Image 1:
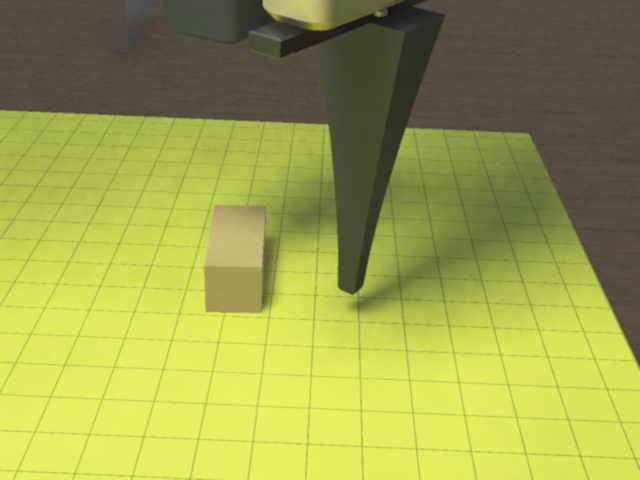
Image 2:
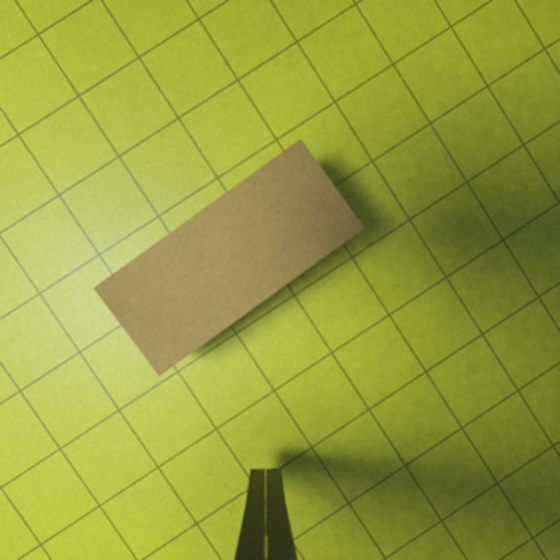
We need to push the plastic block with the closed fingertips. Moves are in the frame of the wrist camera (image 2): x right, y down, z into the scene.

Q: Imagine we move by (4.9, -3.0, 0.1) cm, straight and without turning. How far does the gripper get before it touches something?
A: All the way
